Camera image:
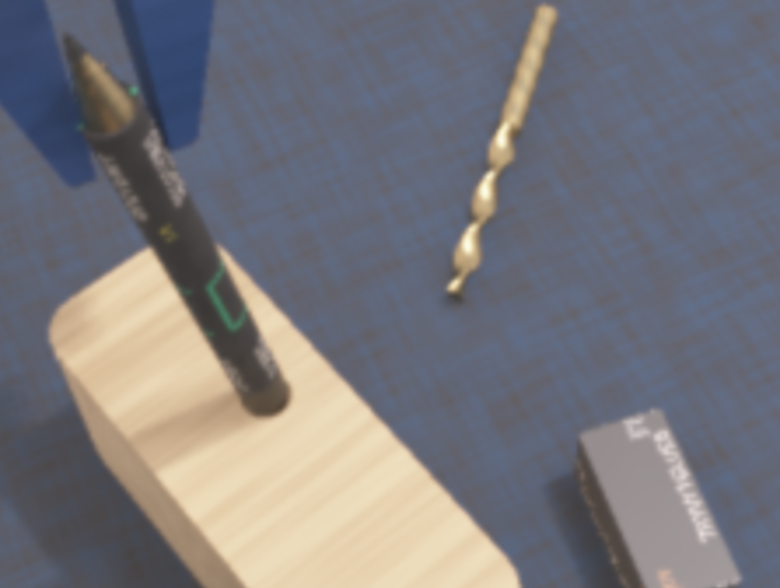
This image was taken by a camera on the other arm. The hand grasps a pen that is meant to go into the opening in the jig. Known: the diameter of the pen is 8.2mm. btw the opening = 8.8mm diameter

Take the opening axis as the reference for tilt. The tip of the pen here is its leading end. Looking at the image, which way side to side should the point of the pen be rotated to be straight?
Left
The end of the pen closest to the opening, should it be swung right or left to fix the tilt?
It should be swung left.
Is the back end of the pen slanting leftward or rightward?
It slants leftward.
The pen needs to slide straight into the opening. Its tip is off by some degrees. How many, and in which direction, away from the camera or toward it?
4.5 degrees, away from the camera.
